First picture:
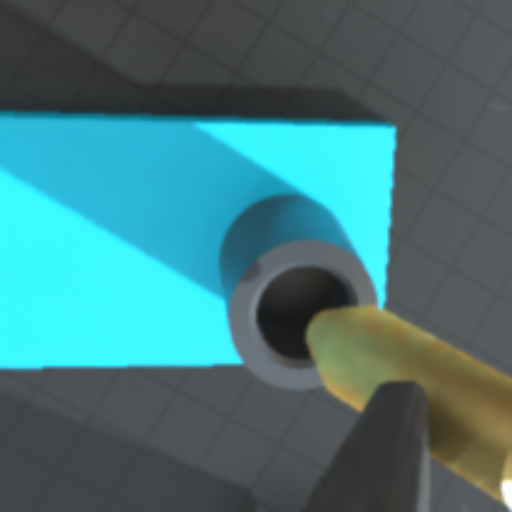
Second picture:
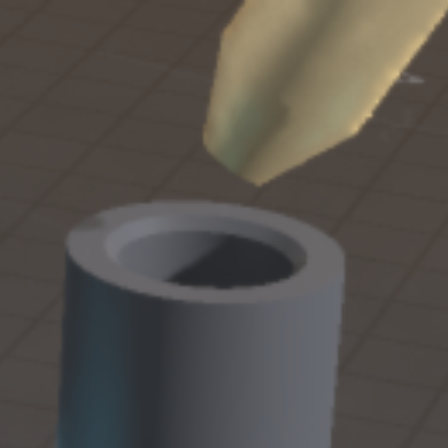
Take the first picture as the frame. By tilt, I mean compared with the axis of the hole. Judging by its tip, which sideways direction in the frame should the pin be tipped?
Right
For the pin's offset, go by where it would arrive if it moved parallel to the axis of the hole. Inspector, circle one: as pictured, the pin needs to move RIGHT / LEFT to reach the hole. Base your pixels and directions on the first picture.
Left
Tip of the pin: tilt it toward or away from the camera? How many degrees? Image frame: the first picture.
Away, 18°
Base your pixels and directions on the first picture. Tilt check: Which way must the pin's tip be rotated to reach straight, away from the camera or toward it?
The tip must be rotated 18° away from the camera.
